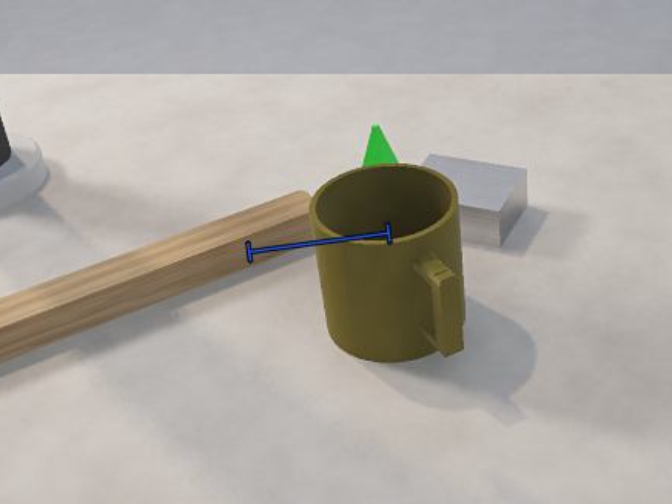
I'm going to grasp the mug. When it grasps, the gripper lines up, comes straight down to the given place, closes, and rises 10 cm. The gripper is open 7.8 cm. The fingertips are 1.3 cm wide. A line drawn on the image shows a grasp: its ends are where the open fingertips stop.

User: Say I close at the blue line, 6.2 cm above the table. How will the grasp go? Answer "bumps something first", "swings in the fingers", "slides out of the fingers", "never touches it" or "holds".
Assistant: holds
